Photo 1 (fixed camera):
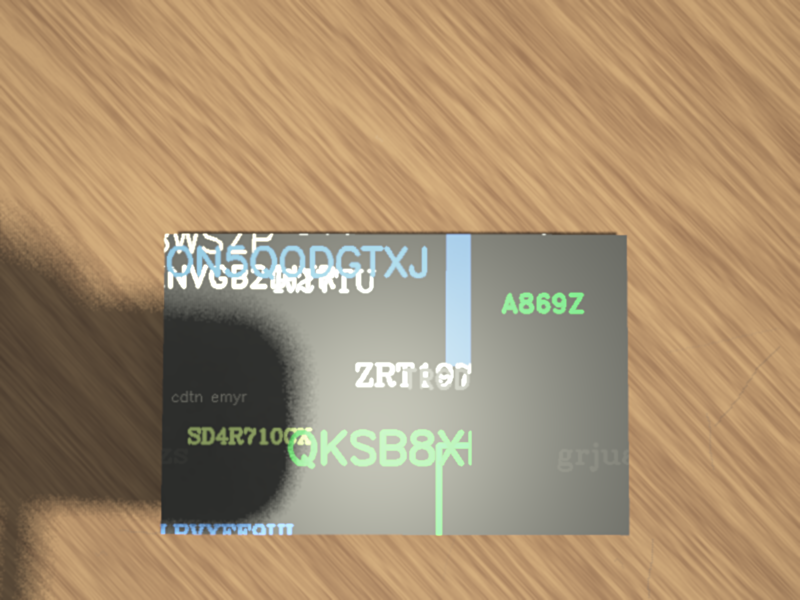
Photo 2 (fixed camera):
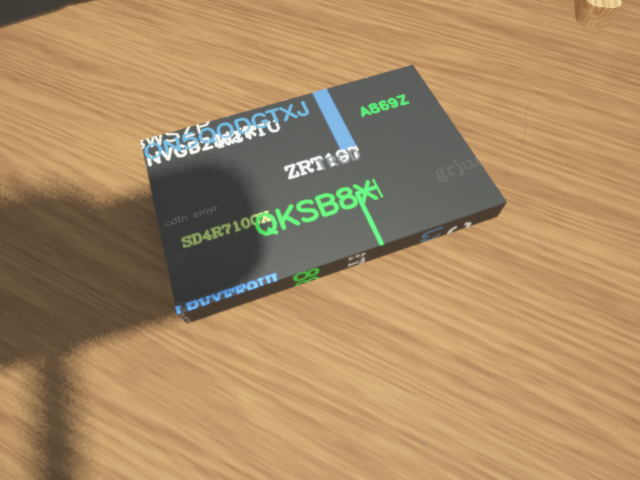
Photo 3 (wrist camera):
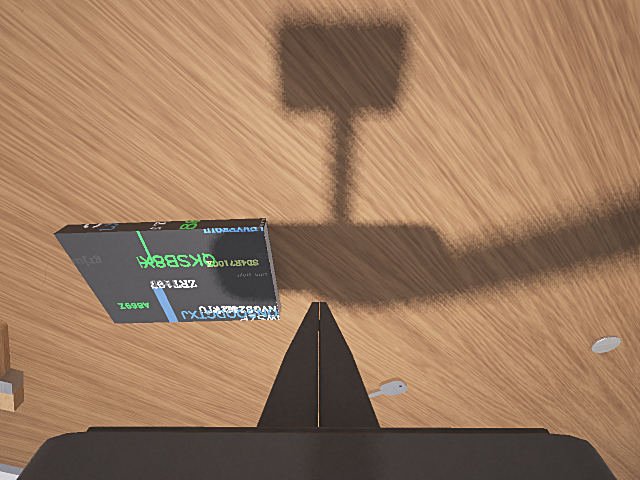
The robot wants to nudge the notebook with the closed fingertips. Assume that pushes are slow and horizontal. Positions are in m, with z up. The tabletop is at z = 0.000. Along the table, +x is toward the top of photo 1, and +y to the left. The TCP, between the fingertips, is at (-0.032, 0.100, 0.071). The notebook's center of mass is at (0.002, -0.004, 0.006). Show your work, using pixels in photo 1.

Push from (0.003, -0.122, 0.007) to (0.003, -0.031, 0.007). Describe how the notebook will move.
Center of mass: (395, 381)
Path: (786, 379) to (484, 378)
Looking along the push, its line passes 0.001 m right of the center of mass.
That leaves almost no lever to turn it.
Answer: It slides along with almost no turn.
